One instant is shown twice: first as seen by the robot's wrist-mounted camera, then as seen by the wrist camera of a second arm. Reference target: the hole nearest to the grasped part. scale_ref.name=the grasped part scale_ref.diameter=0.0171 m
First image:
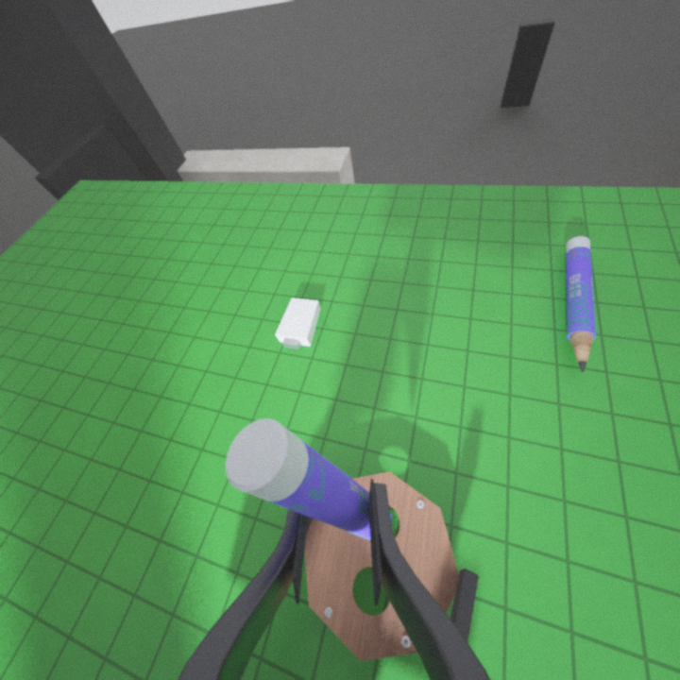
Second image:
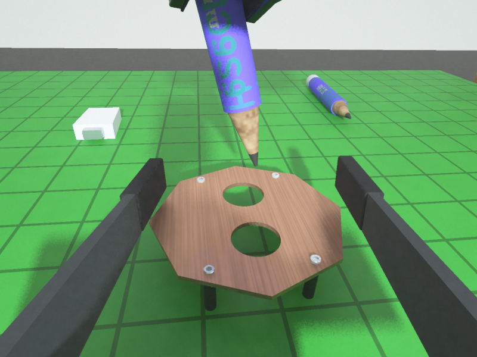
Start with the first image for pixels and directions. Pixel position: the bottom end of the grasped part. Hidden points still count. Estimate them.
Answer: [389, 528]

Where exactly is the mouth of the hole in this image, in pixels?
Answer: [381, 522]

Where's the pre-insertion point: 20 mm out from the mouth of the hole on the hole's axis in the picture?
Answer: [380, 523]

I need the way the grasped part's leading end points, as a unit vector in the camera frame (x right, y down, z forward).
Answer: [0.37, 0.59, 0.72]

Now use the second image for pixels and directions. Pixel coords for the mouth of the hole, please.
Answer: [243, 193]

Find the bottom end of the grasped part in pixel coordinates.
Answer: [256, 165]

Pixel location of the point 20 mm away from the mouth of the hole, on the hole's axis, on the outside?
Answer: [244, 159]

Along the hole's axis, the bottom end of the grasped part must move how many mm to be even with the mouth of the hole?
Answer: 17.2 mm

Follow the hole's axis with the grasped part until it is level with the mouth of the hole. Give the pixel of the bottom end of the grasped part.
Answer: [254, 194]

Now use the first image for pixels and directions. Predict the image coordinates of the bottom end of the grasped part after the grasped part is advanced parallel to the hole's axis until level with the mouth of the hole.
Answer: [390, 527]

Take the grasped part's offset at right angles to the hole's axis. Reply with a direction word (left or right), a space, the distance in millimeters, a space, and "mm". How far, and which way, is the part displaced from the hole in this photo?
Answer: right 5.0 mm

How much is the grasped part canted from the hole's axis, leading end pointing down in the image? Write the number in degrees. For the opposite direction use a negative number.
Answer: 8

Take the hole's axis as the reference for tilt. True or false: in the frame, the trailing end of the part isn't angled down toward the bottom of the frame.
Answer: True

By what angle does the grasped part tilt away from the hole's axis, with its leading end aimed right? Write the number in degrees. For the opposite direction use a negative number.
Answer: 12

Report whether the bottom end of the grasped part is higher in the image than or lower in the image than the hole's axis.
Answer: Lower
